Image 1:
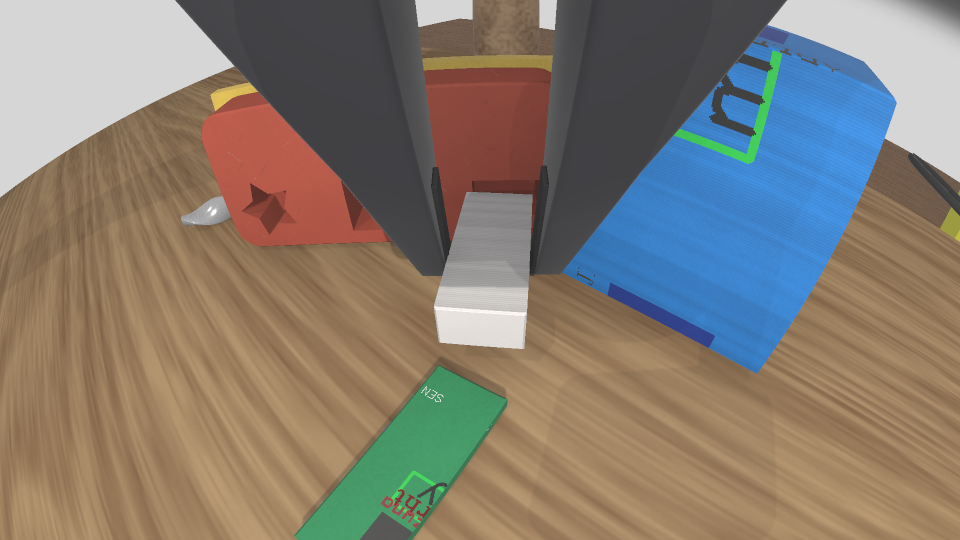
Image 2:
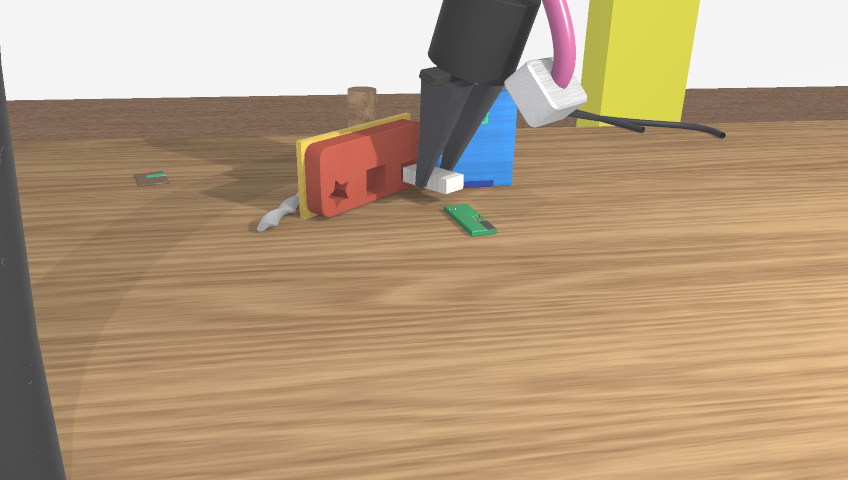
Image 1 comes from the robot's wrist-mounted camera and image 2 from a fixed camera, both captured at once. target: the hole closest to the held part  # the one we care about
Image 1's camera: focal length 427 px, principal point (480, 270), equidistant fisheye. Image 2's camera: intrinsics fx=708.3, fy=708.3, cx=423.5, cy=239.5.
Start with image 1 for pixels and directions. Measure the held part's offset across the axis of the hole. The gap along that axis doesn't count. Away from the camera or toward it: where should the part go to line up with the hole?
Toward it
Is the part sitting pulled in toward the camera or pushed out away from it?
Pushed out away from the camera, 1.2 mm.
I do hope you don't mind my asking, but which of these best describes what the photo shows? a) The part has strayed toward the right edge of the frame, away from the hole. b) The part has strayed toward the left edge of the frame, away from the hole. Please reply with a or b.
b
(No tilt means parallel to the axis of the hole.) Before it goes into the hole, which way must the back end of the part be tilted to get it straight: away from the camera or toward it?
The back end must be tilted 2.3° away from the camera.
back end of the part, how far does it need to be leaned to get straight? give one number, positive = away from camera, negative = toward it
+2.3°
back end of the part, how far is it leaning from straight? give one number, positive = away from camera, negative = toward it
-2.3°
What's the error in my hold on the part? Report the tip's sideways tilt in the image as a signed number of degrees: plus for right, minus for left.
6.1°
